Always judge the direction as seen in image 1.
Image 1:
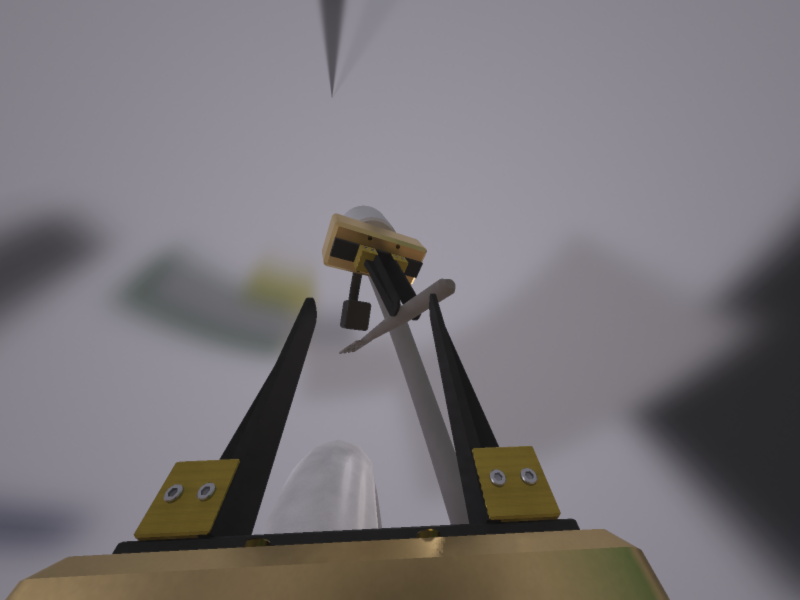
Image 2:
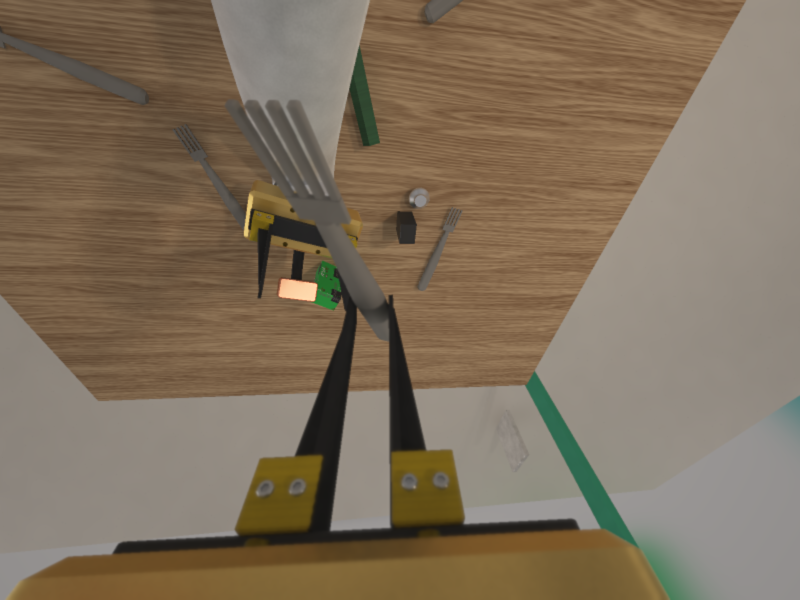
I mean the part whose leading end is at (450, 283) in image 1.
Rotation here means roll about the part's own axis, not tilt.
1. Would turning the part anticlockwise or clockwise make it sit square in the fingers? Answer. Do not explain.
clockwise
